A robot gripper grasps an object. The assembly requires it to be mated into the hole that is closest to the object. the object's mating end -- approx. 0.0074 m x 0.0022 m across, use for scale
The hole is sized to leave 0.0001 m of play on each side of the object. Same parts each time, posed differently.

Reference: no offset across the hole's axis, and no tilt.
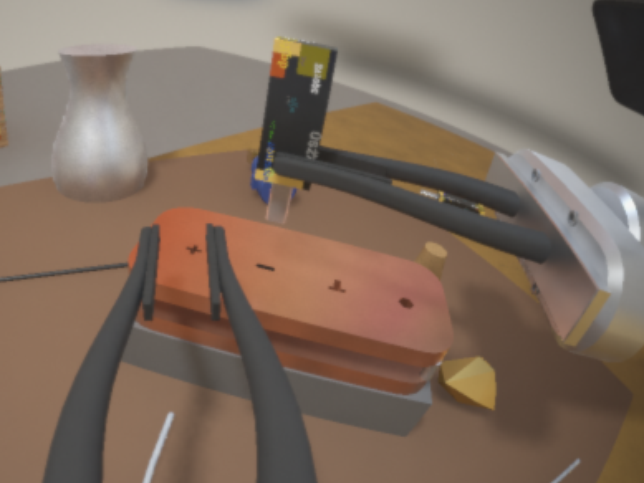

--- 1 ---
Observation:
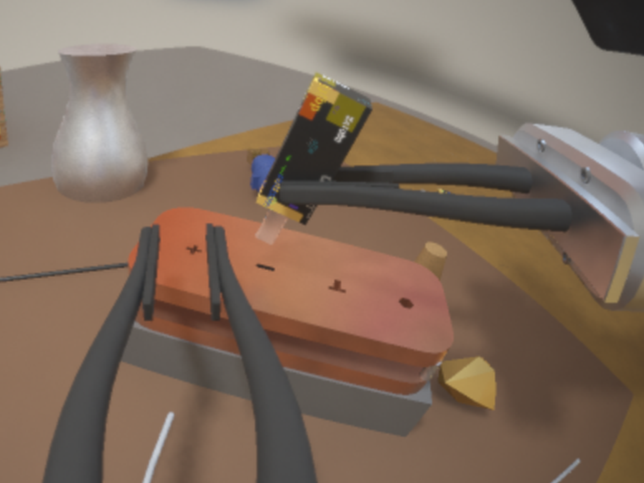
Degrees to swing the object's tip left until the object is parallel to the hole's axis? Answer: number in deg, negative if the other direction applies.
-14

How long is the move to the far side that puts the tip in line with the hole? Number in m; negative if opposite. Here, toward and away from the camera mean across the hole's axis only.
-0.0001
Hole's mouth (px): (265, 267)

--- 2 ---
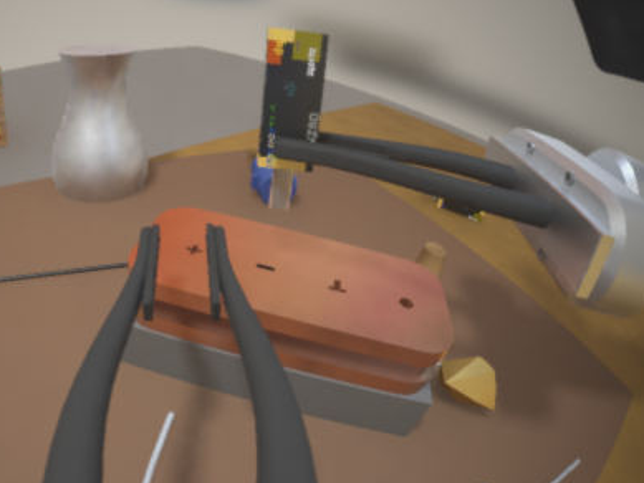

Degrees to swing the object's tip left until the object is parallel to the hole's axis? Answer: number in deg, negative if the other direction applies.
+3

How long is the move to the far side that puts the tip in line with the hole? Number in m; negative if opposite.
-0.0045
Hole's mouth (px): (265, 267)

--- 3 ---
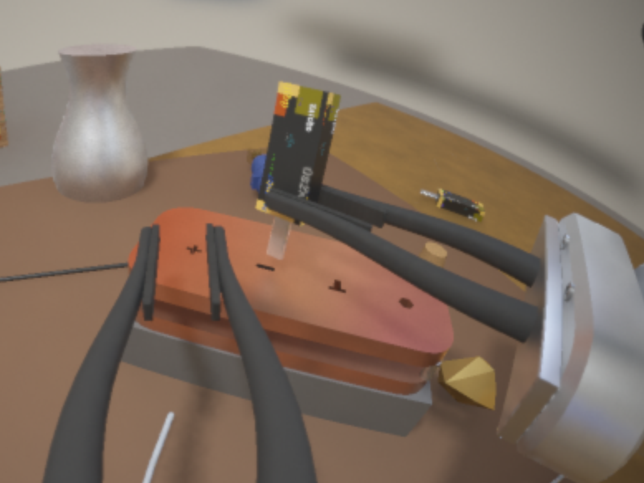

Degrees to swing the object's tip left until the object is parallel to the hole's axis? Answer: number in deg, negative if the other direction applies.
-1
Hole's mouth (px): (265, 267)

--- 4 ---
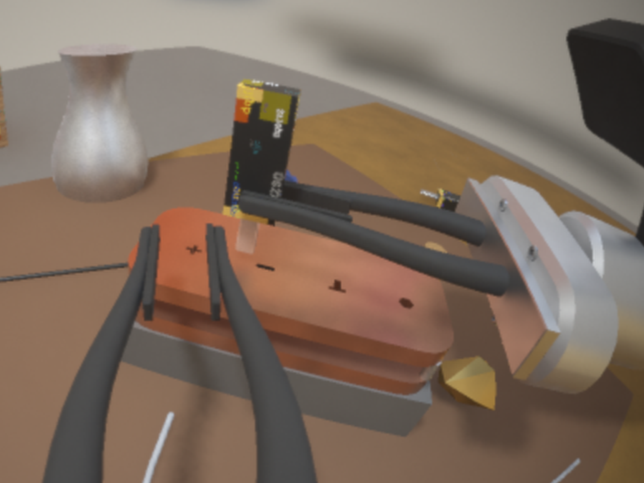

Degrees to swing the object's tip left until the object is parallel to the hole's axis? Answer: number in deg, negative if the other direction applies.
0

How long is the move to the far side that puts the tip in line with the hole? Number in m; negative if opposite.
-0.0007
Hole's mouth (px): (265, 267)

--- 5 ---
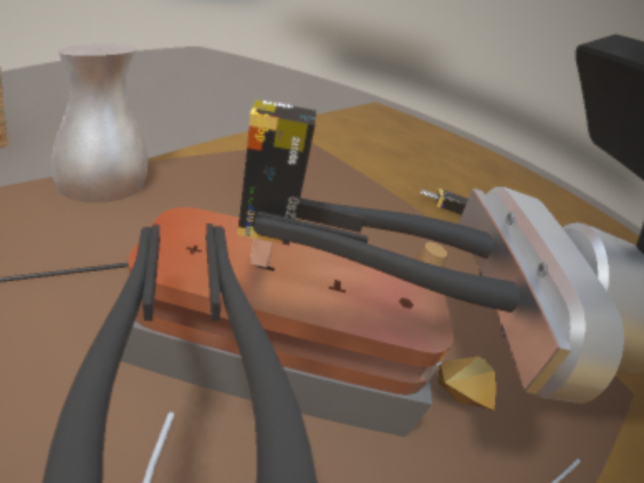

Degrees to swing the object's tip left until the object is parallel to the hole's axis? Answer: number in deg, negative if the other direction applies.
+1
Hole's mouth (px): (265, 267)

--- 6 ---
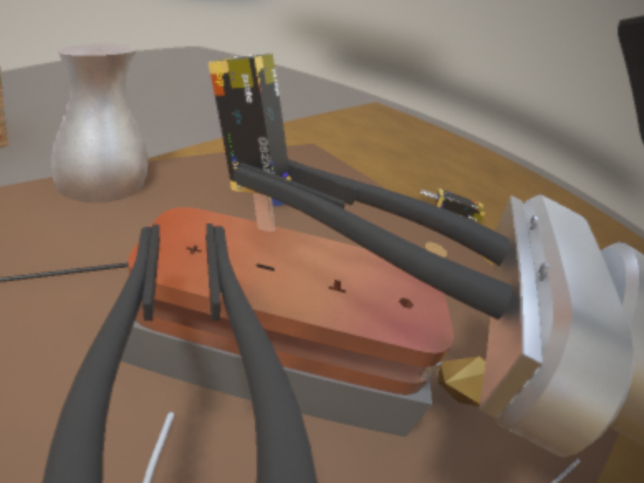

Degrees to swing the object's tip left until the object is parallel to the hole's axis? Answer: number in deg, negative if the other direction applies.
+17

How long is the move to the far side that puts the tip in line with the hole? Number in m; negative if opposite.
-0.0036
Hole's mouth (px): (265, 267)
